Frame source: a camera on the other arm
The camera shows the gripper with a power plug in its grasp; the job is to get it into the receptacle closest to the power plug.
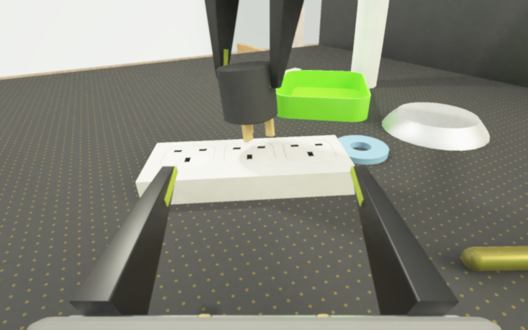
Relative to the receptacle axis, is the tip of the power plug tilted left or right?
right
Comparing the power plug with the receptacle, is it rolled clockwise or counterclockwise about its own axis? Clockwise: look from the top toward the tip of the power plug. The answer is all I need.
clockwise
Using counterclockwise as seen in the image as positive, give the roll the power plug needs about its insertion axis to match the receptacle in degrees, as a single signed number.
36
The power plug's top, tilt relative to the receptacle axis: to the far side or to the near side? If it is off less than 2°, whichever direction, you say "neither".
far side
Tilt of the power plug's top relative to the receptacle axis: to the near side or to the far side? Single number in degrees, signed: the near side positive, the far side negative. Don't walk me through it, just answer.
-5
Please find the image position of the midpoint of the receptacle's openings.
(249, 152)
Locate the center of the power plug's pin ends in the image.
(253, 138)
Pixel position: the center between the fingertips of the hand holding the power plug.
(247, 83)
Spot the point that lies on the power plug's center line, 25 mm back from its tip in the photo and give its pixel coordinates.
(250, 109)
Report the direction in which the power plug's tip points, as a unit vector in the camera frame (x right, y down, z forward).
[0.10, 0.90, 0.42]
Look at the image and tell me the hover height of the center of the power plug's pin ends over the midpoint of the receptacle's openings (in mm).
13.2 mm
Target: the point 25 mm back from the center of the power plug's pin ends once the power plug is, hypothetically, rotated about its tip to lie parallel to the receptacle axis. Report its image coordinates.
(252, 109)
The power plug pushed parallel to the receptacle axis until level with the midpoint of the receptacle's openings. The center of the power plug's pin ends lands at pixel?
(254, 151)
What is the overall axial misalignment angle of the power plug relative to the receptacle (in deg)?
7°
